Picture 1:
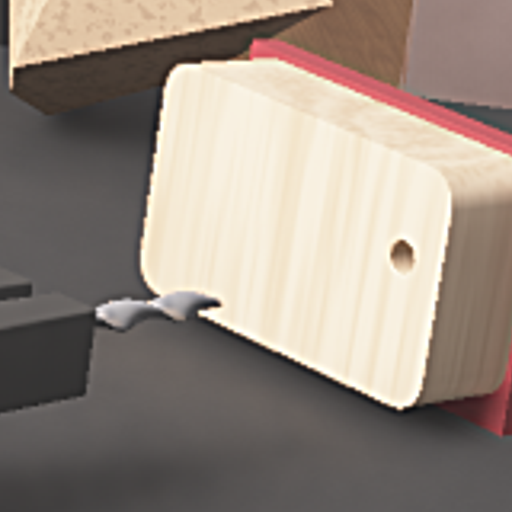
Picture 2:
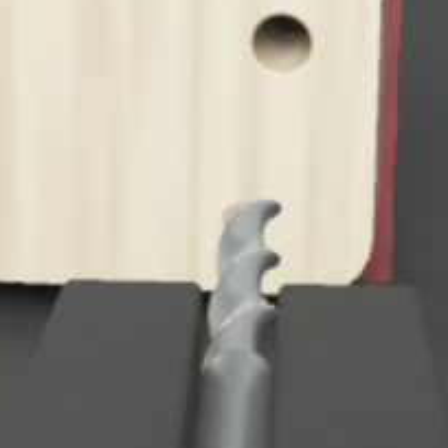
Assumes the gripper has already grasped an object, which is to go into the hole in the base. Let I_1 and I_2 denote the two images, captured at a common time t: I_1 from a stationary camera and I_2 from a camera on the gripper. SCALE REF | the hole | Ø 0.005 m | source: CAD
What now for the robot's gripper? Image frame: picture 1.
Swing the object's rear end 3 degrees farther from the camera, pivoting on its leading end. Move the object 0.30 cm up in the image. Then guide it straight in.
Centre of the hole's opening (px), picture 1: (401, 257)
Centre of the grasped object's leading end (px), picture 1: (211, 302)
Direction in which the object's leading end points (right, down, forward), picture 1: [0.59, -0.11, 0.80]
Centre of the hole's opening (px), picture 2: (281, 44)
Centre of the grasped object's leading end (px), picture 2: (252, 212)
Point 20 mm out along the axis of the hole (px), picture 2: (261, 107)
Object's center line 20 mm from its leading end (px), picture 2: (244, 308)
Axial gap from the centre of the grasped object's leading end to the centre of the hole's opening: 3.71 cm
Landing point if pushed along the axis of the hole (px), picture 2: (290, 79)
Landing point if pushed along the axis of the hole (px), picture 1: (402, 278)
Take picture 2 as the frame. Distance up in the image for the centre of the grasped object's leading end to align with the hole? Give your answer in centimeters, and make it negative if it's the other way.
+0.30
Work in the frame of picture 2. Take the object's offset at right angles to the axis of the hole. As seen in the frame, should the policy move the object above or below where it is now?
Above
